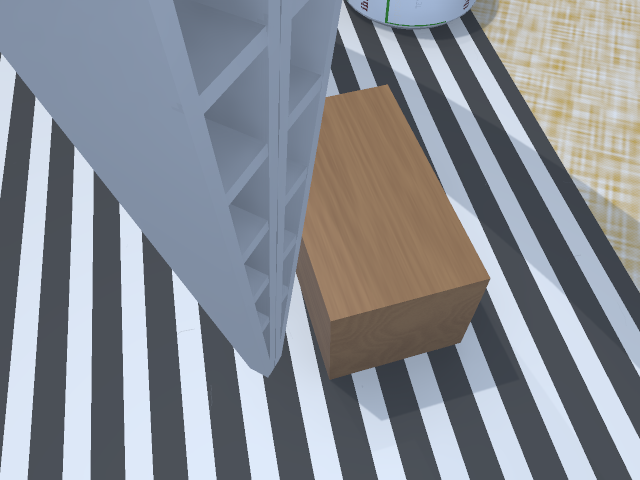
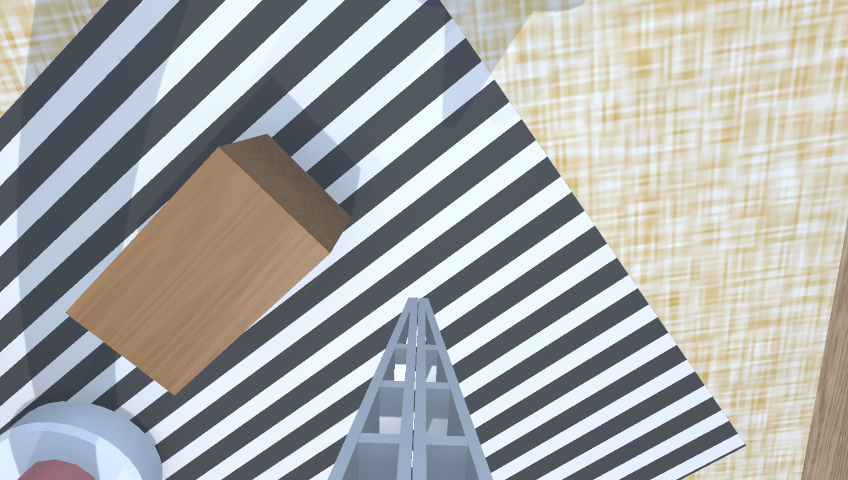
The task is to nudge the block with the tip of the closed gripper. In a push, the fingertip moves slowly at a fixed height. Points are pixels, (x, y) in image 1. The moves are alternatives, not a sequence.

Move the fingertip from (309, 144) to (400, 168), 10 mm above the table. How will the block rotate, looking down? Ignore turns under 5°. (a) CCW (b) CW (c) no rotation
b

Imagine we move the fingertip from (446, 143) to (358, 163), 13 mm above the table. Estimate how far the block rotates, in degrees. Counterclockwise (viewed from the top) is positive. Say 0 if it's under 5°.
17

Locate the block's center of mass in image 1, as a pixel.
(359, 225)

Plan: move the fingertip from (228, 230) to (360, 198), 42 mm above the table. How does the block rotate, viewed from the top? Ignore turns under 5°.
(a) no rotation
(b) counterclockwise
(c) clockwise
a

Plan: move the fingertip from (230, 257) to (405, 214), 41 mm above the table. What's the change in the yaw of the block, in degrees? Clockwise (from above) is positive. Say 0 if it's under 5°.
-32

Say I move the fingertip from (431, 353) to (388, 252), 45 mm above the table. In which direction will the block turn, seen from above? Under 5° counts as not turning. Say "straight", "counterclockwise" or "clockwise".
straight

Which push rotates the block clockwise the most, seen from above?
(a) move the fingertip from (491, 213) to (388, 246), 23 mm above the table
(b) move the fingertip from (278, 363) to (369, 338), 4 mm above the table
(a)

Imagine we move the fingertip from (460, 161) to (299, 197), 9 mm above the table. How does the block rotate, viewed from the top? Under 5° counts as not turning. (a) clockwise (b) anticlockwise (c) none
b

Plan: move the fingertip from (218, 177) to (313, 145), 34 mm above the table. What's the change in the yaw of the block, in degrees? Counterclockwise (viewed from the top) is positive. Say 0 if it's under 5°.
-20

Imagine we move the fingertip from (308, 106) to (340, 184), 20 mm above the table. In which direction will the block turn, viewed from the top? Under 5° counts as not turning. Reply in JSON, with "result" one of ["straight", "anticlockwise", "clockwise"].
{"result": "straight"}

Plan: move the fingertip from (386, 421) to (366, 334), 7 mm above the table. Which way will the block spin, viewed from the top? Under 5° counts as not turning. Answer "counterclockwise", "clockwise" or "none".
none

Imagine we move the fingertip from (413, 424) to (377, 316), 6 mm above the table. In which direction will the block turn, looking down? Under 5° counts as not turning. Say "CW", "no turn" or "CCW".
no turn
